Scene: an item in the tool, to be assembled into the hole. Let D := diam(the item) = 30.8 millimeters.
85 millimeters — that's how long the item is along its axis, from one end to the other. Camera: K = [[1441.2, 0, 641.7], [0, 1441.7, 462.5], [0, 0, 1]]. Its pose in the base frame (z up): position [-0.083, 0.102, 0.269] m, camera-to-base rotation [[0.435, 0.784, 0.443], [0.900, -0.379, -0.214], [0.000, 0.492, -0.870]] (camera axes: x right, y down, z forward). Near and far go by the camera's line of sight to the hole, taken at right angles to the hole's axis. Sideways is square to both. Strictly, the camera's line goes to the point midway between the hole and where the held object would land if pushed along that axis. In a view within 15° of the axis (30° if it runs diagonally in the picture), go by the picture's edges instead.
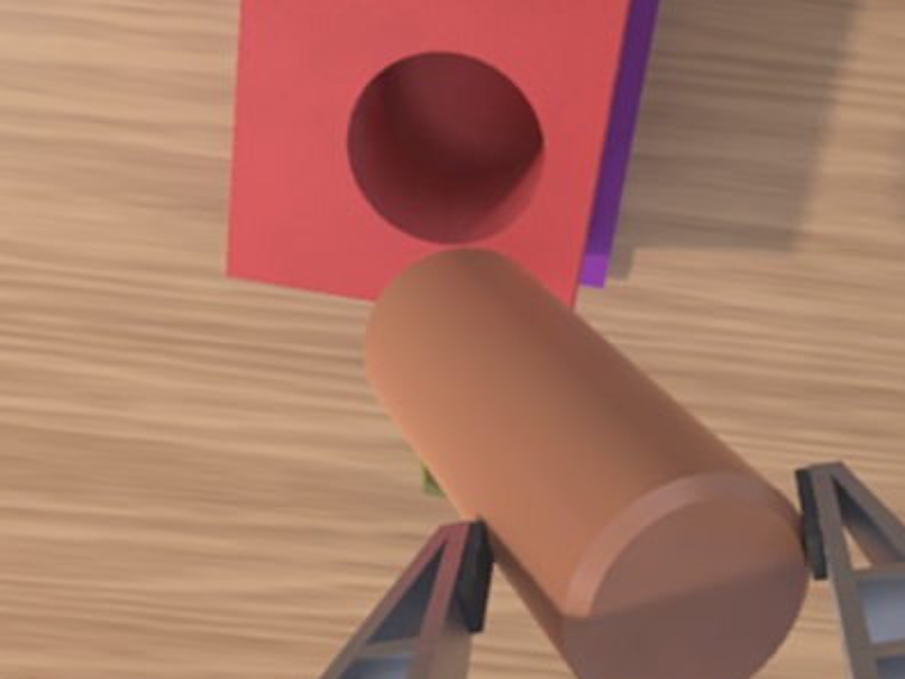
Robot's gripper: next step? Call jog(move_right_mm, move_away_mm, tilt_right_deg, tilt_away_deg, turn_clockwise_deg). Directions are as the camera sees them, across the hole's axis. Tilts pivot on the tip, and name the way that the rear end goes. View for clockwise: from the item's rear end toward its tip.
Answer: jog(-11.0, -14.2, -22, 11, 0)

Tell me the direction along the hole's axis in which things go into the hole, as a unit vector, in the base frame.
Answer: [0.00, 0.00, -1.00]

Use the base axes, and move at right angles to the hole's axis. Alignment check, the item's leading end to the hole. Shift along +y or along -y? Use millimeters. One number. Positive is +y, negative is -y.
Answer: 2.7

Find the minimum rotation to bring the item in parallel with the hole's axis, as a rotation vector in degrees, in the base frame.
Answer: [23, -9, 0]

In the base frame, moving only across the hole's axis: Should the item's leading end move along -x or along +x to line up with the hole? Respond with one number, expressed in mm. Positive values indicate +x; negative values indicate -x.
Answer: -17.8

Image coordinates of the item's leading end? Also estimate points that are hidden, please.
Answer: (456, 338)

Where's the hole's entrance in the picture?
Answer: (446, 151)

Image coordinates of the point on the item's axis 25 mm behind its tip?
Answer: (510, 398)

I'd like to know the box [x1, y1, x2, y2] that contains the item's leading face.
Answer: [372, 256, 535, 416]

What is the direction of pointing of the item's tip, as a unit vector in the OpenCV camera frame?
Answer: [-0.42, -0.42, 0.81]

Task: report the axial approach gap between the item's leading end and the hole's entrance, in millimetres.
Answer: 41.4

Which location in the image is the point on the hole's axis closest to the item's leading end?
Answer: (413, 234)

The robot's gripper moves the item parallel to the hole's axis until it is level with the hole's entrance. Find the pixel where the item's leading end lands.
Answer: (481, 243)

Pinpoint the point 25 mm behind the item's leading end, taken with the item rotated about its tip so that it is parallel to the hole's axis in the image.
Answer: (436, 411)

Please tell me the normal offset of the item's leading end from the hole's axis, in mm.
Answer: 18.0
